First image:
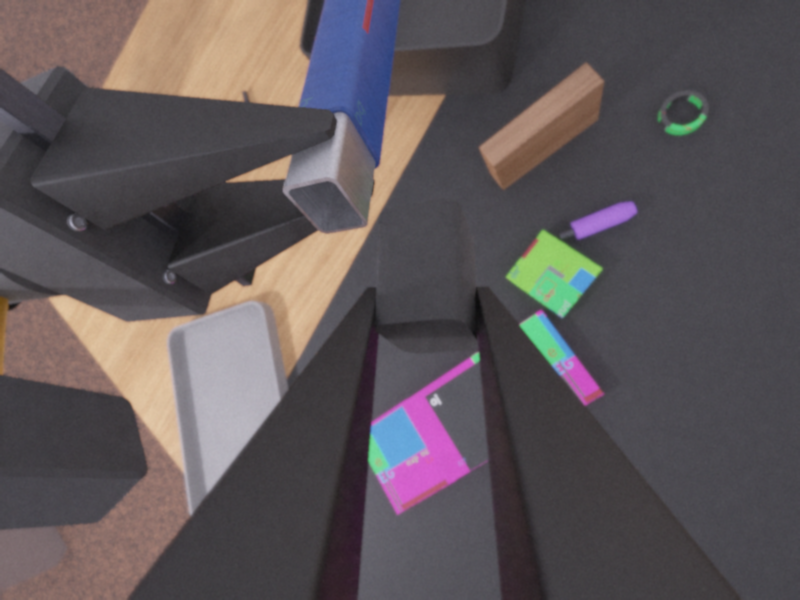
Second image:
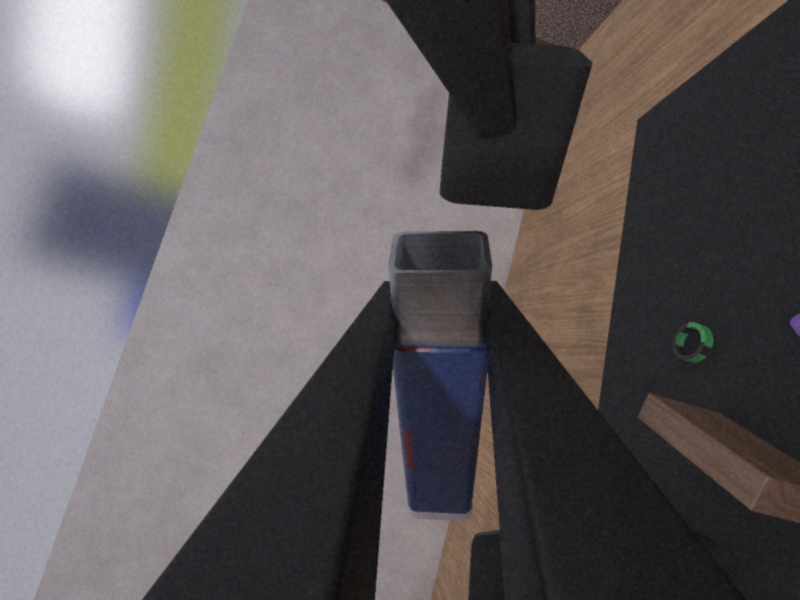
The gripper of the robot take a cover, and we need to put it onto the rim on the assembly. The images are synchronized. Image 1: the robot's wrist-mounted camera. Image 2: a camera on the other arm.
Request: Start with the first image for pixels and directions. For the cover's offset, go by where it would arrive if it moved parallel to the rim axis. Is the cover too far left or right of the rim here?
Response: right
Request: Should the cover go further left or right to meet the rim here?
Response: left
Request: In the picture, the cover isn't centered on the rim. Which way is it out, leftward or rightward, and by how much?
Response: Rightward, 27.5 mm
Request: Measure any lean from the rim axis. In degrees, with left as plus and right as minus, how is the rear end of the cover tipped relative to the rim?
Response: -3°
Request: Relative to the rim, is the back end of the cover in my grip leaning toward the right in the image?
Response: Yes
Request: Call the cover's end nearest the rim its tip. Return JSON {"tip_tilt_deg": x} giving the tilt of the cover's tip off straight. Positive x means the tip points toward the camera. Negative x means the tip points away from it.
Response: {"tip_tilt_deg": 4}
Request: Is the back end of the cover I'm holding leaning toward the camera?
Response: No.
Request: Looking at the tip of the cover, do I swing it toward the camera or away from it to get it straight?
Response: Away
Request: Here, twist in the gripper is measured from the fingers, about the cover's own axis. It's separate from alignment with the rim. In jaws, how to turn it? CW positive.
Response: +16°
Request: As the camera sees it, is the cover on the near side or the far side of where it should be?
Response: the far side
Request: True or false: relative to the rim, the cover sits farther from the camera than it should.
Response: True
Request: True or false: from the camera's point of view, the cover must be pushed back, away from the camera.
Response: False
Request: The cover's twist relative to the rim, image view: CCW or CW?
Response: CW
